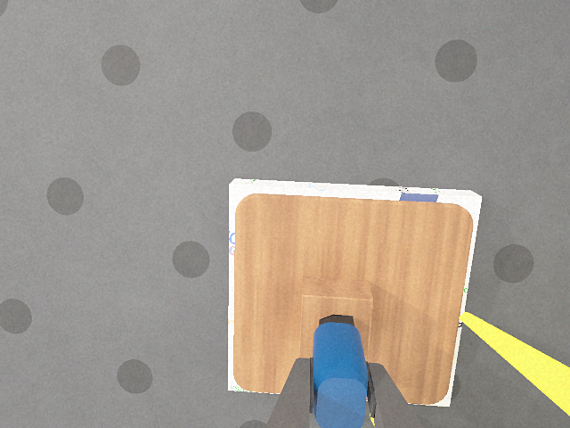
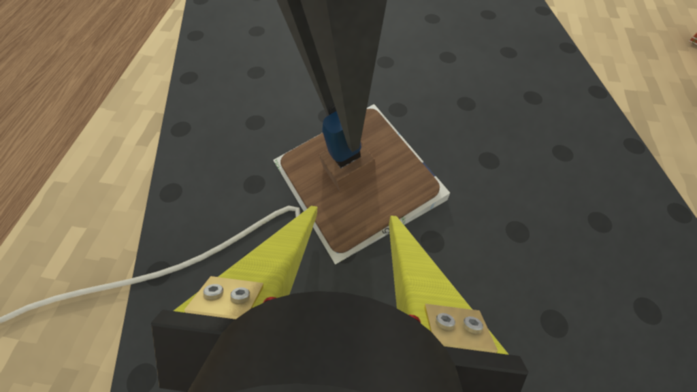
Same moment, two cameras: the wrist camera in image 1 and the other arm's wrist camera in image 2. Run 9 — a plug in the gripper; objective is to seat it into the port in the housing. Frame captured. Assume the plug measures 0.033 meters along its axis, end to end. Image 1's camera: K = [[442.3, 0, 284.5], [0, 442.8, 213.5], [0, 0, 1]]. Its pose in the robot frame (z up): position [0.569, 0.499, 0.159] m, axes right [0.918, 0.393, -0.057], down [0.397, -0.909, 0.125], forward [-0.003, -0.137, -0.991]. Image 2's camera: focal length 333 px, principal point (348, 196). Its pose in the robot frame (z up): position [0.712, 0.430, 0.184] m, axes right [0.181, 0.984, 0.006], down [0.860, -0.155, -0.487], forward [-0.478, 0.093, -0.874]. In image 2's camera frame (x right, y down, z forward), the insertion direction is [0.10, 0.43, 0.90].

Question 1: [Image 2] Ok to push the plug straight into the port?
Yes. It's lined up and straight, so slide it straight in.
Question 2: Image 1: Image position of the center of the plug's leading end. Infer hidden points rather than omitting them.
(334, 335)
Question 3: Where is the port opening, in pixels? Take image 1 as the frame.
(334, 334)
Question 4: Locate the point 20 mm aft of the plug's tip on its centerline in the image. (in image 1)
(338, 373)
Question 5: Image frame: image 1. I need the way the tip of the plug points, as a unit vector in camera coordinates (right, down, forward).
[0.06, -0.25, 0.97]
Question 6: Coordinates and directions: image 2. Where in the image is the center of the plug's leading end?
(346, 156)
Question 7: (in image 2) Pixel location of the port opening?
(346, 156)
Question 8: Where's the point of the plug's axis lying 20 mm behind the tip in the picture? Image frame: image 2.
(342, 136)
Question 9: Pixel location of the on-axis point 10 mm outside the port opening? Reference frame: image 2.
(344, 147)
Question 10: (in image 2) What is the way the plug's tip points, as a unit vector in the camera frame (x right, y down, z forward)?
[0.10, 0.43, 0.90]
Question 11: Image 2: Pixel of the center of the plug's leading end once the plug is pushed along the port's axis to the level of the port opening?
(346, 156)
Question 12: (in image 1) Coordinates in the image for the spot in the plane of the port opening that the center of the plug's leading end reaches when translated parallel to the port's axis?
(334, 334)
